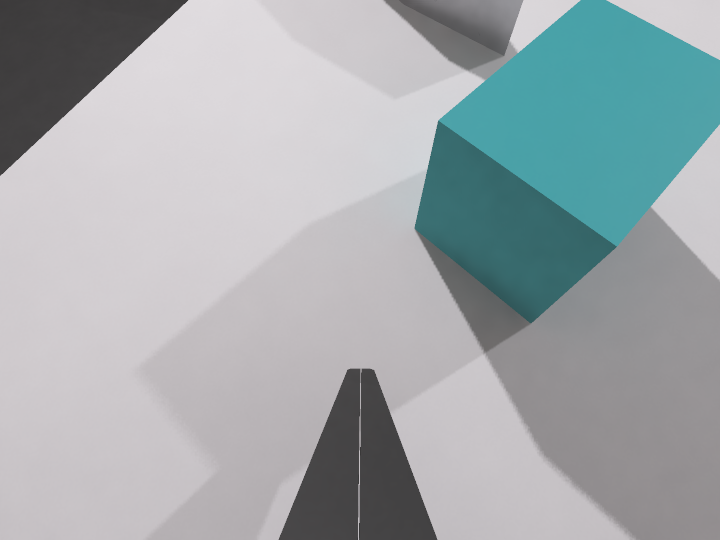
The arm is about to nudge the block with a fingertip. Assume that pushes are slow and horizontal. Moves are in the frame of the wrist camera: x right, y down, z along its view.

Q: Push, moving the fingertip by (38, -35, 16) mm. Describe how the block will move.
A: It slides along with almost no turn.
